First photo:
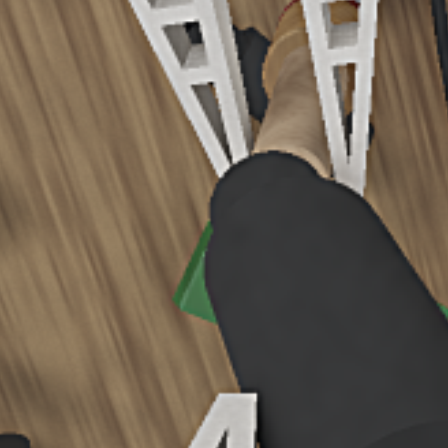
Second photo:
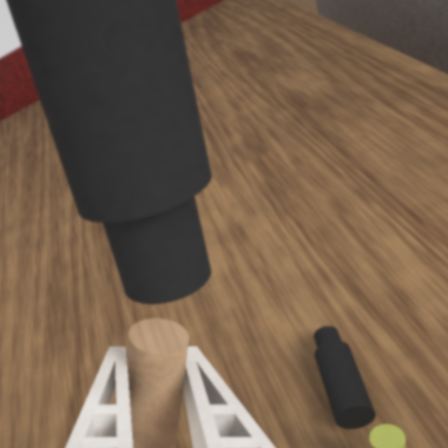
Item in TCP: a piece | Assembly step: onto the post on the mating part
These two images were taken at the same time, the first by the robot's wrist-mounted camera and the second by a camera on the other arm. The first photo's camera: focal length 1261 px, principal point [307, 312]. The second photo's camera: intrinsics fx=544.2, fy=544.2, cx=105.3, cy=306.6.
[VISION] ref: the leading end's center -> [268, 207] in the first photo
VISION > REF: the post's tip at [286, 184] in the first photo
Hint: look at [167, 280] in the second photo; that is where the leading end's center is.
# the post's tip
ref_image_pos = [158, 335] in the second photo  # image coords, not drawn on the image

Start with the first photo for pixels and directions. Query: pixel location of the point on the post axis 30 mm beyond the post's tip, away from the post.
[267, 259]

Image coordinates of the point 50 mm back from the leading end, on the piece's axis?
[345, 362]

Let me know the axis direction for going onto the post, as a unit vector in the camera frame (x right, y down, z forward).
[0.08, -0.47, 0.88]

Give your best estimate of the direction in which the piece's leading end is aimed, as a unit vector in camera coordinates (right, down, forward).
[-0.22, -0.47, 0.86]

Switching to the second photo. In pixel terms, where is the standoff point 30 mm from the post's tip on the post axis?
[167, 222]

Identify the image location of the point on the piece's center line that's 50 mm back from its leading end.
[102, 38]

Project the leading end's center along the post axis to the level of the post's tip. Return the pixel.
[162, 344]

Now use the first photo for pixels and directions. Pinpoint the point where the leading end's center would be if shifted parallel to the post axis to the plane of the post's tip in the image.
[280, 166]

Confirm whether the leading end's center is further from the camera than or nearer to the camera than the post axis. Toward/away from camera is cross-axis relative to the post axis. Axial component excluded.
Nearer

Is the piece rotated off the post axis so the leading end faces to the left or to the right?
Left

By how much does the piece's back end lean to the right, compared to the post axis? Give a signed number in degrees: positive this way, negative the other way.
17

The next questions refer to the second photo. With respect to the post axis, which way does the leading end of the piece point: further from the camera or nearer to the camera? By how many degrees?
Nearer, 1°

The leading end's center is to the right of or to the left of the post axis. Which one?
Right

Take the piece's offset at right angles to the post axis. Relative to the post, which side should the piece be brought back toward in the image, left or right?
Left

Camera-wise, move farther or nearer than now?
Farther
